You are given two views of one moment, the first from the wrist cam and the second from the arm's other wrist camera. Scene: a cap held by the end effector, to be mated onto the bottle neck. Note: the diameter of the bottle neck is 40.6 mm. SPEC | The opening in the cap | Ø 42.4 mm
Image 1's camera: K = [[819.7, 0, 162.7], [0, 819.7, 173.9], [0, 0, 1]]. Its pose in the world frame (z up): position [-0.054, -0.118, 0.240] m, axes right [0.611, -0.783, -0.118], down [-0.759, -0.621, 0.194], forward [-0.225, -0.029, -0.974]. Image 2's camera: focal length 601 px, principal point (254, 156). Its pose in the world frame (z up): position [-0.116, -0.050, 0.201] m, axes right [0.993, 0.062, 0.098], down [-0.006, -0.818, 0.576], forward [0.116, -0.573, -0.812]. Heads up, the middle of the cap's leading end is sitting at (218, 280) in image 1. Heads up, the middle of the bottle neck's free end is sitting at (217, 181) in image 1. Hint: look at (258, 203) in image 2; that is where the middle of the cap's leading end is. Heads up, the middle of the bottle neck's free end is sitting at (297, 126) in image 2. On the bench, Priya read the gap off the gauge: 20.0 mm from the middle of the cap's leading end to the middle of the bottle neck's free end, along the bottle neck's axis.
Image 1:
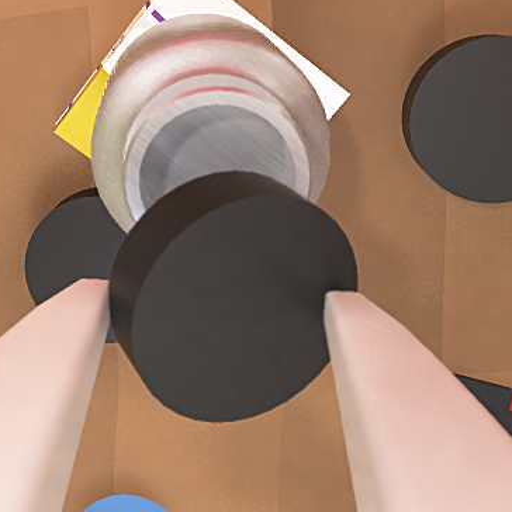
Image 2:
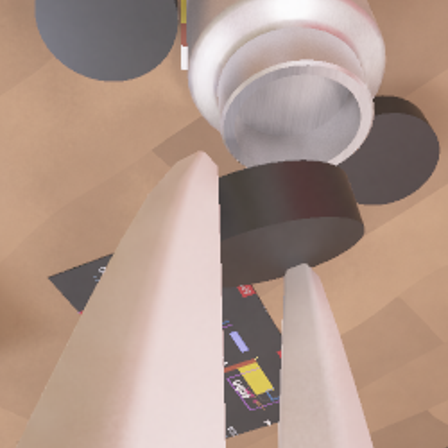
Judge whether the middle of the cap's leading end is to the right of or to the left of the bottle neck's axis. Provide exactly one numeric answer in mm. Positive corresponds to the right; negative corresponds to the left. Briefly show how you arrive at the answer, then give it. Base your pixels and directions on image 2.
Leading end at (258, 203), bottle neck at (297, 126)
Gap along the axis ≈ 20.0 mm
Pushed straight on, it lands at (251, 147)
Its miss has a component of 48.9 px to the left
Scale that way ≈ 3.78 px/mm
Offset = 48.9 / 3.78 = 12.9 mm
=> -12.9

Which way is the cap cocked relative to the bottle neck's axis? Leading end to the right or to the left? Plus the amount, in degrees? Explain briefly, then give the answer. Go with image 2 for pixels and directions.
Leading end at (258, 203)
10 mm back along its center line: (268, 241)
If it were straight, that would be at (262, 235)
The difference has a component of 4.4 px to the right
At about 4.25 px/mm, that's 4.4 / 4.25 = 1.0 mm
Its back end leans asin(1.0 / 10) = 6° that way, so its leading end points to the left
=> Left, 6°

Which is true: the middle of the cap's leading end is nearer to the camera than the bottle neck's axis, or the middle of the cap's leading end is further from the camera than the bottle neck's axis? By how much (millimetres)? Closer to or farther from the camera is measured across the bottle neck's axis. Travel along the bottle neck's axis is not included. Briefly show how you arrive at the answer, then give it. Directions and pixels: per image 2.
Image 2: leading end at (258, 203), bottle neck at (297, 126)
Image 1: leading end at (218, 280), bottle neck at (217, 181)
Let g be the gap along the axis, d the offset away from image 2's camera, and s the offset to the right in image 2
s ≈ -12.9 mm
In image 2 it looks 16.5 mm out along the axis: 0.68 g + 0.74 d + 0.04 s = 16.5
In image 1 it looks -4.3 mm across the axis (right is positive): 0.78 d + 0.63 s = -4.3
Solving: g = 19.7 mm, d = 4.9 mm
=> Further, 4.9 mm

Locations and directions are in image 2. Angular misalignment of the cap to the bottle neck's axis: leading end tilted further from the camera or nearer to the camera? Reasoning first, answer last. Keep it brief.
If it were straight, the cap would be seen about 49° from end-on
It's seen about 69° from end-on
Its back end leans 69 - 49 = 20° further from the camera, so its leading end points nearer to the camera
=> Nearer

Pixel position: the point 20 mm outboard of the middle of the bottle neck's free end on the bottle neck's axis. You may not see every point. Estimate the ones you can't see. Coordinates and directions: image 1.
(225, 213)

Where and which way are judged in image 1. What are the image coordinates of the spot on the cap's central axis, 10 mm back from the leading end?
(241, 304)

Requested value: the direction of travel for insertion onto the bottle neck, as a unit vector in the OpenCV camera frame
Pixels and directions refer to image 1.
[-0.01, -0.29, 0.96]

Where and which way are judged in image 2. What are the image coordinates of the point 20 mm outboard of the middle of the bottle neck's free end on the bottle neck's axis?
(309, 181)

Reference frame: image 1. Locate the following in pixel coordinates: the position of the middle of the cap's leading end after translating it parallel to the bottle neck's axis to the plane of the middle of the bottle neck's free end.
(211, 242)

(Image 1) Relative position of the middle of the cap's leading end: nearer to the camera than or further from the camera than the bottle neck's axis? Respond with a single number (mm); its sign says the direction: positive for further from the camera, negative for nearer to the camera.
13.3

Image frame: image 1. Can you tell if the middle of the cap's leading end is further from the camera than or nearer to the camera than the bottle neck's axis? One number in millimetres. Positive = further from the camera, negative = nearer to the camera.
13.3

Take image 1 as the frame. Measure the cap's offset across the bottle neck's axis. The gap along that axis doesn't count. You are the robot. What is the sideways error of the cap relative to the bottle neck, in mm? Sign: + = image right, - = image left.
-3.8 mm

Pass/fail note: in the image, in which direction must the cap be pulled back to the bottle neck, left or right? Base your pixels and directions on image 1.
Right

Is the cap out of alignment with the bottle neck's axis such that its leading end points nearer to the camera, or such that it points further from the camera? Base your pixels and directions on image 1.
Nearer
